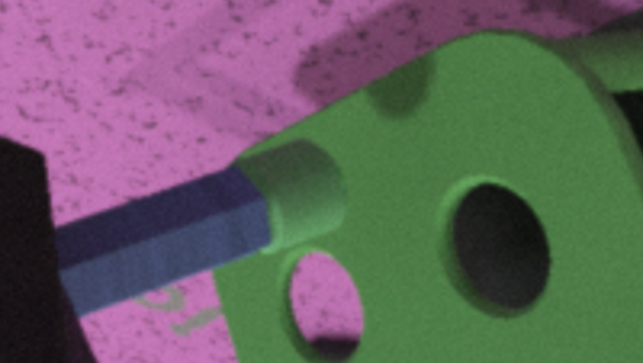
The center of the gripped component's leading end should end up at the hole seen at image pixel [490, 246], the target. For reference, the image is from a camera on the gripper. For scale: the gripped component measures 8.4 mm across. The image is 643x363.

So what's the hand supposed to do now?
Swing the gripped component's tail end 9° up in the image and 10° towards the camera, pivoting on its leading end. Move the gripped component 0.0078 m down in the image and 0.0090 m towards the camera. Then slide it straight in.

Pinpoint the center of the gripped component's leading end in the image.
[323, 181]

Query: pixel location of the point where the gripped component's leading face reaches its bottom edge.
[336, 215]

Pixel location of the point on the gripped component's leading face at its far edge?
[303, 184]

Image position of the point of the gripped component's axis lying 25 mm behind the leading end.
[79, 268]

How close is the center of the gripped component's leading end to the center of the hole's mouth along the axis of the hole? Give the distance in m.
0.0083 m

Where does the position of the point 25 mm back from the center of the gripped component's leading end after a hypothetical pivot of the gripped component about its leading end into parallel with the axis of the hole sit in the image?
[90, 215]

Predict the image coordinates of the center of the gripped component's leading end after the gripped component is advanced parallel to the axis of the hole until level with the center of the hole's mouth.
[391, 171]
